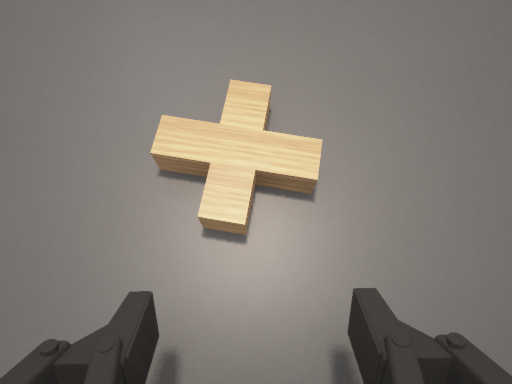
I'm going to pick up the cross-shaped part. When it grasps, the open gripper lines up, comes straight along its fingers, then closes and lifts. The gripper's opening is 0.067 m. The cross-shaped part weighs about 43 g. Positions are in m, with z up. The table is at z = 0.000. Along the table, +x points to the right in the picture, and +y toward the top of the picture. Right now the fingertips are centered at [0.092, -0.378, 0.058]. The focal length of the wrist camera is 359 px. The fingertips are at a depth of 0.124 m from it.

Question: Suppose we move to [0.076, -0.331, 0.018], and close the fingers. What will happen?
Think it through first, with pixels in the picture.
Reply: Open fingertips: [152, 216] and [287, 214]
Their height above the table: 0.018 m
Way in: clear.
The fingers overlap it by 0.005 m from their tips.
Width at the pads: 0.024 m
Once gripped, the pads press on it about 10° from head-on.
Weight: about 43 g
Center of mass: [237, 155]
The pads can hold that.
Answer: It's held firmly, and lifts cleanly.

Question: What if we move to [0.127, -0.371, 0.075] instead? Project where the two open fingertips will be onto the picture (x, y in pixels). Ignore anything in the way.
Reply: [257, 289] and [473, 286]

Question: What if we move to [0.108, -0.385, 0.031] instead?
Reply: [211, 333] and [374, 331]
